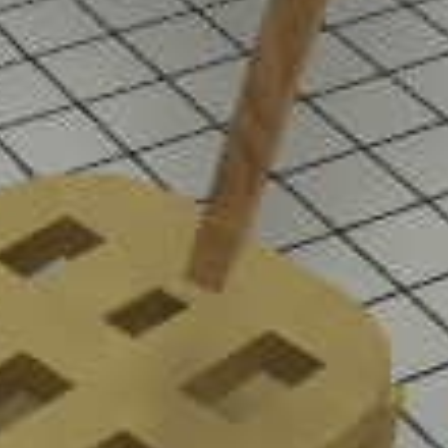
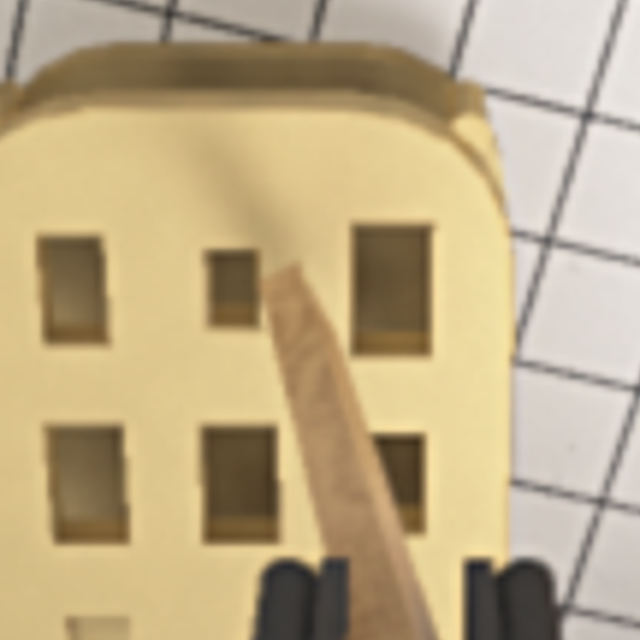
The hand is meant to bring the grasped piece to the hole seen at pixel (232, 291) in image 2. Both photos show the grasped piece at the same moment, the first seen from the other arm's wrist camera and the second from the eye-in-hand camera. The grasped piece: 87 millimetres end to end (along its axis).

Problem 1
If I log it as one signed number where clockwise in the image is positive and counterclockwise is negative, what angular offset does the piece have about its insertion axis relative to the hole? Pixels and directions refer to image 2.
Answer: -25°
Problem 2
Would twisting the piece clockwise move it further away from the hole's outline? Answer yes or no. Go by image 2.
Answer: No
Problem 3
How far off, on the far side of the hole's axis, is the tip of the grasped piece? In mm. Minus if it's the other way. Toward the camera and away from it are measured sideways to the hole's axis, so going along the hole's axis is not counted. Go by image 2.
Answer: -4.2
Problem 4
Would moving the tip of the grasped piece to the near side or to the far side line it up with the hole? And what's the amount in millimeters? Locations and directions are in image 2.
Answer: 4.2 mm to the far side
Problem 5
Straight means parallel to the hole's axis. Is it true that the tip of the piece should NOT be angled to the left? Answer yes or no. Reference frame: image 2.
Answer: yes
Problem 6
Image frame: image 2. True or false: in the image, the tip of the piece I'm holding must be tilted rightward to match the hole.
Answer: True
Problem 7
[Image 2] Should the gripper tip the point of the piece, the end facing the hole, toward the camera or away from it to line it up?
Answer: Toward the camera
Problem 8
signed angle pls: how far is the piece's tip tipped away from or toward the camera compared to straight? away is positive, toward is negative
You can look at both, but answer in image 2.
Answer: +5°
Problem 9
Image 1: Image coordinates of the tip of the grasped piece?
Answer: (213, 265)
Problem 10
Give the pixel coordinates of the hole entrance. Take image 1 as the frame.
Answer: (146, 309)
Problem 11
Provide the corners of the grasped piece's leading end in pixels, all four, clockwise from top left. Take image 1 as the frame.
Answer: (206, 236), (242, 251), (219, 294), (182, 279)
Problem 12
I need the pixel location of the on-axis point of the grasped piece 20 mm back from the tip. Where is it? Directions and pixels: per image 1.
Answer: (257, 127)
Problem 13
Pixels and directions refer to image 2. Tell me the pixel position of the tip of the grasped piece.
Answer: (296, 305)
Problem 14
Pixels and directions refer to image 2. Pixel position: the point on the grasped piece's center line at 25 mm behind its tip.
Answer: (323, 396)
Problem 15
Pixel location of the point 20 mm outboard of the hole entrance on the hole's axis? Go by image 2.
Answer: (215, 368)
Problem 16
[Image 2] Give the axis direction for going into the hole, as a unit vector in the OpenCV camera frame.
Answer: [0.00, -0.36, 0.93]
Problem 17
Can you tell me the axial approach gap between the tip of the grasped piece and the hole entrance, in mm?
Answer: 9.8
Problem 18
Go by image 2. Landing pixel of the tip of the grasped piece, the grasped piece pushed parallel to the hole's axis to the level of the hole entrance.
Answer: (301, 270)
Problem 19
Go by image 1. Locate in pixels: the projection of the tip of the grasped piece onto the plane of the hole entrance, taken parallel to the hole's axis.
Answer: (205, 329)
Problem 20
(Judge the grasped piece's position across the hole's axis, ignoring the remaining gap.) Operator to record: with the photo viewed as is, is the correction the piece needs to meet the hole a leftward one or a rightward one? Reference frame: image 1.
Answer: Leftward
